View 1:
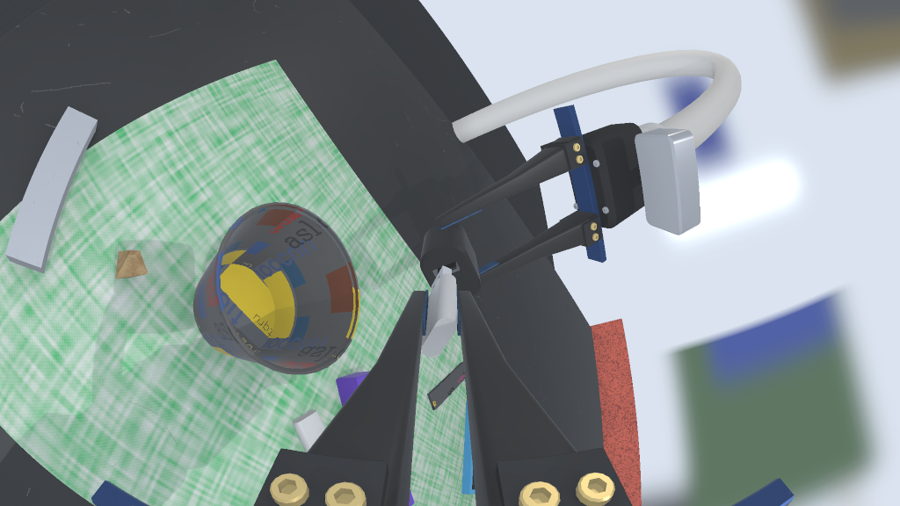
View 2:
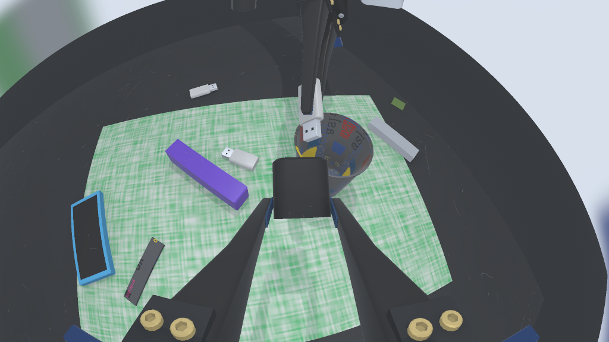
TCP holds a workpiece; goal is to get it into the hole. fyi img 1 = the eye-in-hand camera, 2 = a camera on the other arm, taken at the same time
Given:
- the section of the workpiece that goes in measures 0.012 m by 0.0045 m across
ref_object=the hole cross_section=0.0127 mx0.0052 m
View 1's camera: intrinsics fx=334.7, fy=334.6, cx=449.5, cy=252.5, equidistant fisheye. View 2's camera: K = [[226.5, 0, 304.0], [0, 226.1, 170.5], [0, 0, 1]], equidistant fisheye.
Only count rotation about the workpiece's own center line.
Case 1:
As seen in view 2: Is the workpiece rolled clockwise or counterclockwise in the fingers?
counterclockwise
